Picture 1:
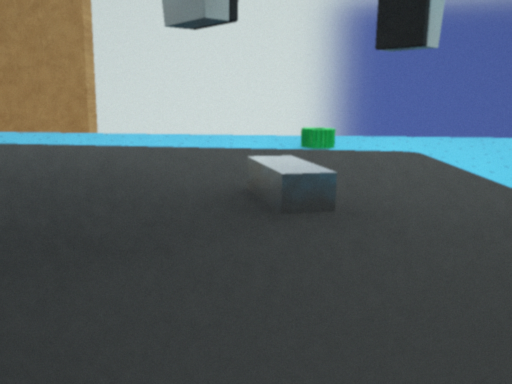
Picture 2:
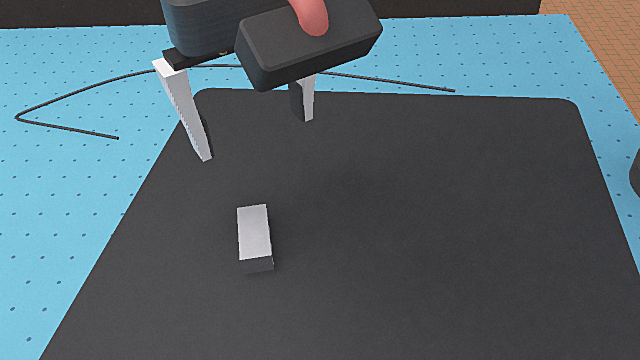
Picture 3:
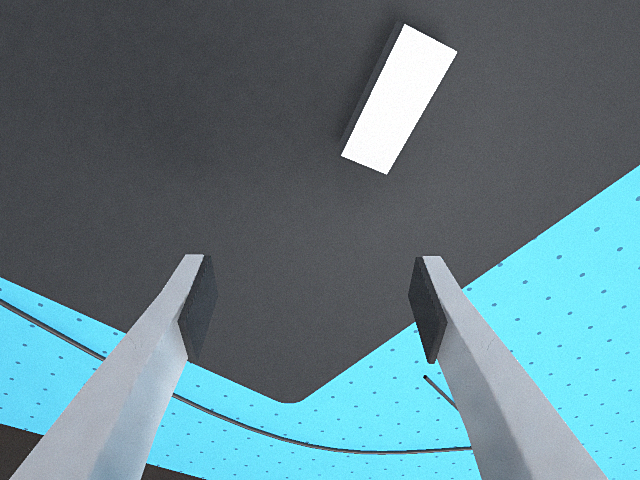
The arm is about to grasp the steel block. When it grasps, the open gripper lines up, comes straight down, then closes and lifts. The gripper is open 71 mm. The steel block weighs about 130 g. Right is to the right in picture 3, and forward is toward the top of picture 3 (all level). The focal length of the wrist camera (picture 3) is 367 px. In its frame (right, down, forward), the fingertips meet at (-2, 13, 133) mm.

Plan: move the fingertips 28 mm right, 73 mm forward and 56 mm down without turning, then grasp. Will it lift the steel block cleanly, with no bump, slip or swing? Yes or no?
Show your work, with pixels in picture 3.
Open fingertips: (291, 26) and (481, 29)
Their height above the table: 3 mm
Way in: clear.
The fingers overlap it by 12 mm from their tips.
Width at the pads: 22 mm
Once gripped, the pads press on it about 5° from head-on.
Weight: about 130 g
Center of mass: (391, 102), 23 mm horizontally from the middle of where it's gripped
The pads can hold that.
Answer: Yes

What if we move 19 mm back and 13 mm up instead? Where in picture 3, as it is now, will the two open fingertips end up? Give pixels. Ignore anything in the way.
(215, 338) and (411, 339)

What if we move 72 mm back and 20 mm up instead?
(232, 433) and (397, 433)

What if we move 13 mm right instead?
(250, 274) and (445, 275)

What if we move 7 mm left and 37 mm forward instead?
(170, 181) and (404, 183)

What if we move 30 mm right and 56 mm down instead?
(303, 200) and (448, 201)

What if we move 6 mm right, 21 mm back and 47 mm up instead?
(212, 439) and (457, 439)

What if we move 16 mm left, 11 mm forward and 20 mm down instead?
(182, 220) and (364, 221)

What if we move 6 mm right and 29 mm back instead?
(241, 329) and (415, 330)
